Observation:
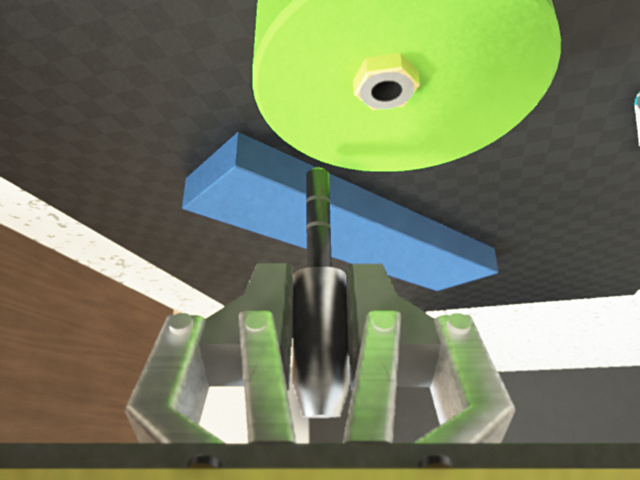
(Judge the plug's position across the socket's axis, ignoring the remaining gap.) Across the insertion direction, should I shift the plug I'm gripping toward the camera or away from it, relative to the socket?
I should shift it toward the camera.
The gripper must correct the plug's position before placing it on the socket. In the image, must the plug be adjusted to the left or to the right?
To the right
